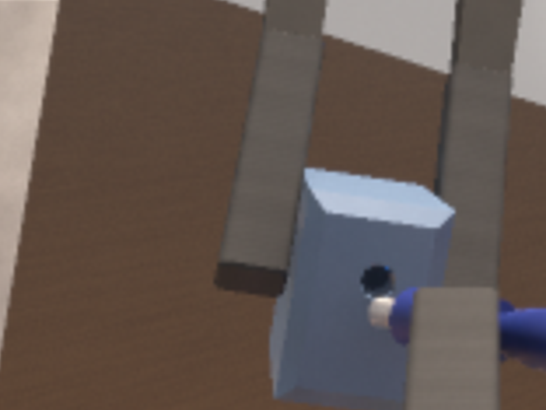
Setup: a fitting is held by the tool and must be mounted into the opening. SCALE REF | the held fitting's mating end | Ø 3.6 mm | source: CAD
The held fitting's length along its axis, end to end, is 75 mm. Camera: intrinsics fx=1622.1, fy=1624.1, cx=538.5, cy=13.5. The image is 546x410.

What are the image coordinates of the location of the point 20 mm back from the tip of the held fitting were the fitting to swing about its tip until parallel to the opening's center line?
(394, 340)
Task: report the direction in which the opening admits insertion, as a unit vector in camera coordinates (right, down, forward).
[-0.18, 0.02, 0.98]
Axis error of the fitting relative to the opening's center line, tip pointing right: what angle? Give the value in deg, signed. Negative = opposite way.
-30
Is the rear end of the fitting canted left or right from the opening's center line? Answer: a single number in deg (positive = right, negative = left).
30
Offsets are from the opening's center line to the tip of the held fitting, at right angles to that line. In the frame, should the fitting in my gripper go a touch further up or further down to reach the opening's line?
up
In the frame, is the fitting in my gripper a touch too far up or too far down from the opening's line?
down
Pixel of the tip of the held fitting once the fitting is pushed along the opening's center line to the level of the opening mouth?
(377, 307)
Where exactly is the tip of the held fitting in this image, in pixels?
(379, 312)
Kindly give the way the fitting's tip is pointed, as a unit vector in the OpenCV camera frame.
[-0.64, 0.05, 0.76]
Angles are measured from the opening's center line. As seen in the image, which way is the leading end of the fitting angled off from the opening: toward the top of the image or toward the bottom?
bottom
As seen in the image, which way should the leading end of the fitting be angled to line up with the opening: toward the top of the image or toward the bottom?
top
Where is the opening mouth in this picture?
(377, 281)
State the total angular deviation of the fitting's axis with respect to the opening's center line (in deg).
30
